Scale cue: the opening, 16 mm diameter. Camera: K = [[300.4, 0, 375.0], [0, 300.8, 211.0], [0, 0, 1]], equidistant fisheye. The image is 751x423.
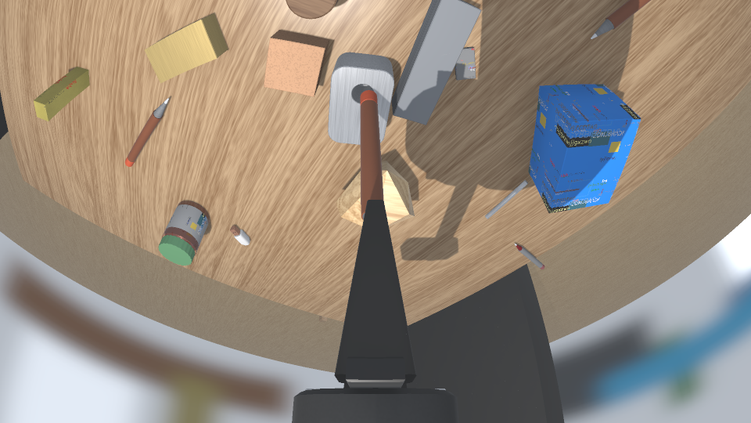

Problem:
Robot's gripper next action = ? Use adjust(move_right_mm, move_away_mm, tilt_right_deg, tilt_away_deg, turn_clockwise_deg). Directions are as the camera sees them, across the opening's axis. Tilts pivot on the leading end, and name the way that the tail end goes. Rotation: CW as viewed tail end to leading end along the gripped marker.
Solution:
adjust(-4.3, 0.1, -3, -10, 0)
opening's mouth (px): [362, 94]
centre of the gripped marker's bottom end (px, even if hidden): [368, 96]
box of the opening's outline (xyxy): [351, 84, 374, 103]
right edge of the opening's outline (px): [373, 94]
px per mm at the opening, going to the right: 1.4
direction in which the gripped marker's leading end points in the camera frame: [-0.04, -0.84, 0.53]
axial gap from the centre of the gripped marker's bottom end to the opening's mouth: 2.9 mm
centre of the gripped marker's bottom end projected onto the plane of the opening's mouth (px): [368, 94]
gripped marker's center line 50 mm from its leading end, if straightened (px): [367, 133]
